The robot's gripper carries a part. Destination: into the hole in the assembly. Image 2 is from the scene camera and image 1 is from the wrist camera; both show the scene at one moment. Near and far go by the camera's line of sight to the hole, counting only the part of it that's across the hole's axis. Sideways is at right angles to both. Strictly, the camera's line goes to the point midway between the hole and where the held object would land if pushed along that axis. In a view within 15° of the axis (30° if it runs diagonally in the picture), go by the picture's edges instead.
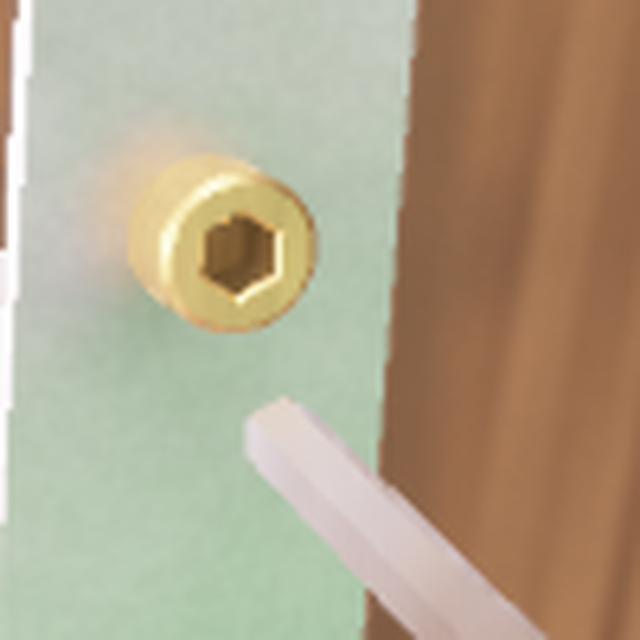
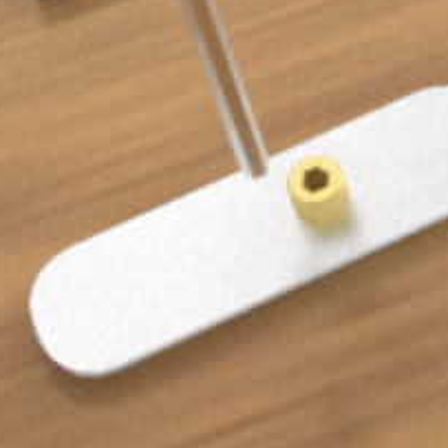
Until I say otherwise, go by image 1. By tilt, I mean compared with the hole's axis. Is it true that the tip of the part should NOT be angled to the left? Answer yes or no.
no
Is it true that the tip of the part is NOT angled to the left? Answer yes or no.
yes
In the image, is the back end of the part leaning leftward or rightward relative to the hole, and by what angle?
Leftward, 5.4°
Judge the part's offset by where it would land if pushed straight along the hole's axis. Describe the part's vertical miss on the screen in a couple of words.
Too far down
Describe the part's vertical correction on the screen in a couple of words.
Move it up
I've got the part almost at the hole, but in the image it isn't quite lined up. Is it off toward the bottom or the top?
bottom
